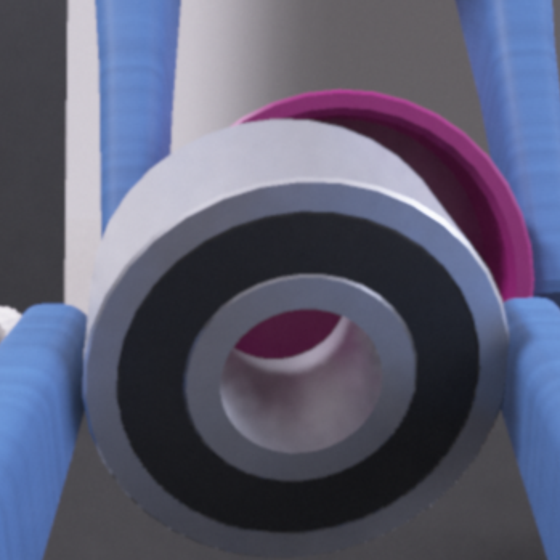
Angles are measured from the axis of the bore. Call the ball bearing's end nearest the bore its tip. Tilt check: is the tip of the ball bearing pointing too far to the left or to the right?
left

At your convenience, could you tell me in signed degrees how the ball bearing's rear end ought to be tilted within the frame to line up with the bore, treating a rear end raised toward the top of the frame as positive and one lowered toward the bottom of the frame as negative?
+17°

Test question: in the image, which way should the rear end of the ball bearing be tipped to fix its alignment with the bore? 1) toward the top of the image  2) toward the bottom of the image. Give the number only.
1

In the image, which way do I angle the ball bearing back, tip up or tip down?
Tip down

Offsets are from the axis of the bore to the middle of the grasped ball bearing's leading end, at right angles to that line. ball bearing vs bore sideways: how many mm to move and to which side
7 mm, right

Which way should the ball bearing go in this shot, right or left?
It should go right.
